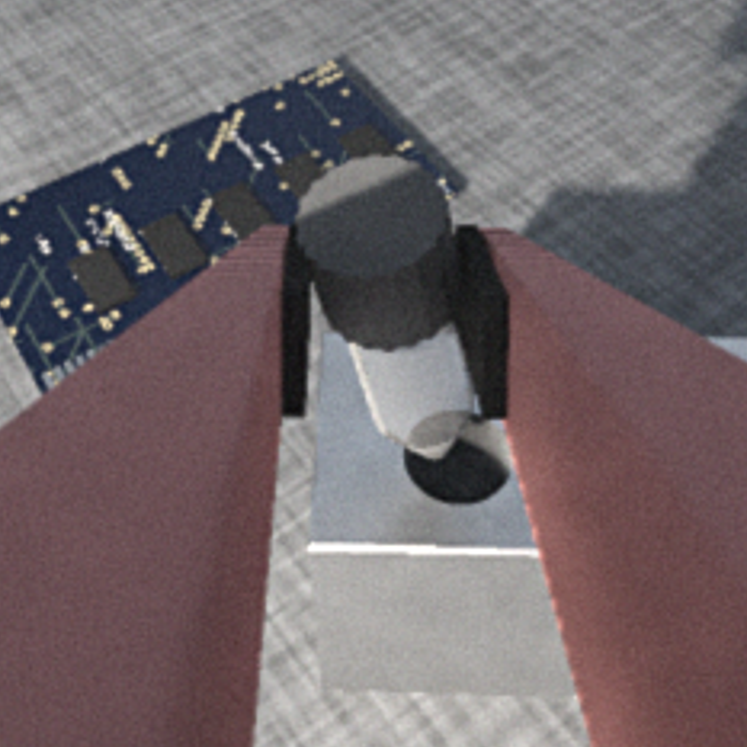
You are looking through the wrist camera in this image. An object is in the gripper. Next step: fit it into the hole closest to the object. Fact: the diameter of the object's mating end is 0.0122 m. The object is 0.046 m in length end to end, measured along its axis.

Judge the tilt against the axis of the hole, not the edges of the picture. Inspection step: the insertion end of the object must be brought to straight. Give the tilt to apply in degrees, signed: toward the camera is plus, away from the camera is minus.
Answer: 4.8°
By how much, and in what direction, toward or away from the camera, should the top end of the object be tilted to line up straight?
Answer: 4.8° away from the camera
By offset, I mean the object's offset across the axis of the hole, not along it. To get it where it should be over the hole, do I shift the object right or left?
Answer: right
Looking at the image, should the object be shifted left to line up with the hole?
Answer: No
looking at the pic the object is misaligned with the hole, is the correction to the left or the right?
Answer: to the right
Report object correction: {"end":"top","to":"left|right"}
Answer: {"end":"top","to":"right"}
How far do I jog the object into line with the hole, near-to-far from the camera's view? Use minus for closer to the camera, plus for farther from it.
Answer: +0.9 mm
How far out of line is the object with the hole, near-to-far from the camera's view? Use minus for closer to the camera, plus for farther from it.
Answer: -0.9 mm
